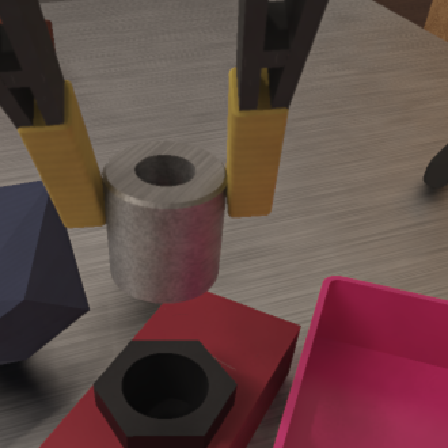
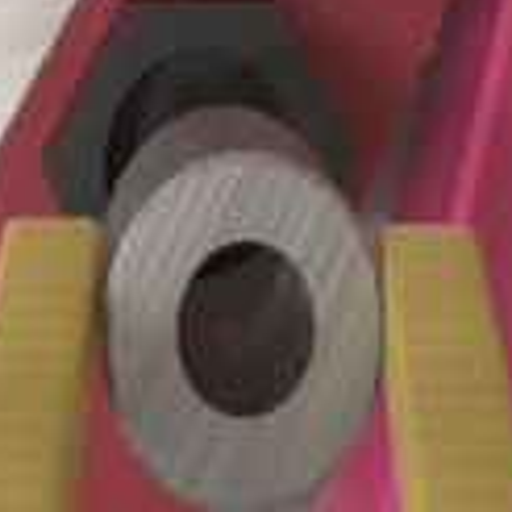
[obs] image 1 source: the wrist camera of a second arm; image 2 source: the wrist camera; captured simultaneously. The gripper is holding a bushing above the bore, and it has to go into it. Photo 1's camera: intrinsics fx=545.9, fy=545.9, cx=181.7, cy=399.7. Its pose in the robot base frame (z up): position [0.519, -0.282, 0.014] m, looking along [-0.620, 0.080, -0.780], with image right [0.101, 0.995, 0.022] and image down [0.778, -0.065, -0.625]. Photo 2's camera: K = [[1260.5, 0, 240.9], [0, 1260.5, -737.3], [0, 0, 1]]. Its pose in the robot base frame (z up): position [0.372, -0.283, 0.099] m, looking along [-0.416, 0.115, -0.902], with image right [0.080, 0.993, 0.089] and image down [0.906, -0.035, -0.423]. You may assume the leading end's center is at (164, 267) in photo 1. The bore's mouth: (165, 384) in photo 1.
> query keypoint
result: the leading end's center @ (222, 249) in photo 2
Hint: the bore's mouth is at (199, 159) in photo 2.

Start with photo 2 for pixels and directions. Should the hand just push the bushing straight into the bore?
Yes. It's lined up and straight, so push it straight in.
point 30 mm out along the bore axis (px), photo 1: (165, 310)
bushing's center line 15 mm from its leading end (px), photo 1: (165, 211)
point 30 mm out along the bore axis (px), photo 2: (214, 215)
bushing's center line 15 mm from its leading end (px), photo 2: (236, 293)
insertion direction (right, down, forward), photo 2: [-0.09, 0.42, 0.90]
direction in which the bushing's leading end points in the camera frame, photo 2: [-0.10, 0.42, 0.90]
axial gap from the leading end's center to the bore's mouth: 43.8 mm
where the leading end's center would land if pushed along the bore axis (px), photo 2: (198, 160)
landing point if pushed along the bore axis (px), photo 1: (164, 384)
